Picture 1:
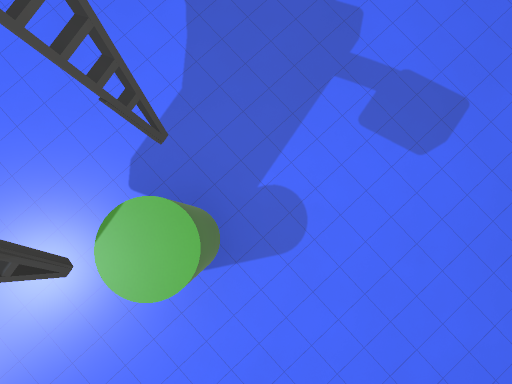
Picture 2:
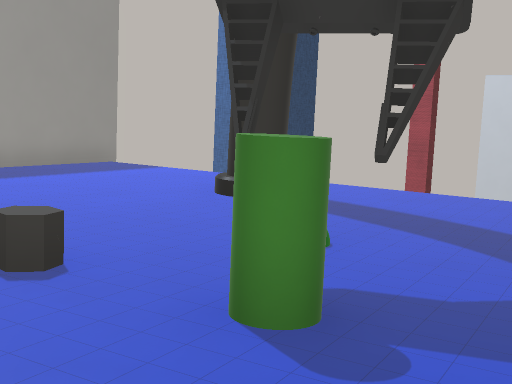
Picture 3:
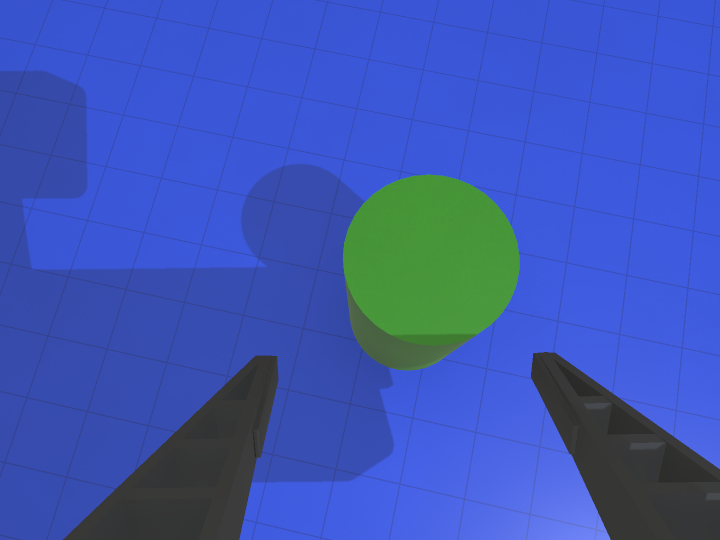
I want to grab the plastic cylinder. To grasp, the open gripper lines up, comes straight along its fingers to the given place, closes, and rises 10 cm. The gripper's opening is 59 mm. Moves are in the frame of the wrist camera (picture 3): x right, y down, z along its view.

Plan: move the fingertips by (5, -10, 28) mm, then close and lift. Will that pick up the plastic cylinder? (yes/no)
yes

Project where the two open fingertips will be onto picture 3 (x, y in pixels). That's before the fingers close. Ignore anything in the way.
(309, 316) and (521, 314)

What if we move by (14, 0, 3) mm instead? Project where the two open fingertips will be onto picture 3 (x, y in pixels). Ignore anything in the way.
(340, 365) and (589, 362)

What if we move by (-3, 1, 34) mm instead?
(284, 353) and (488, 351)
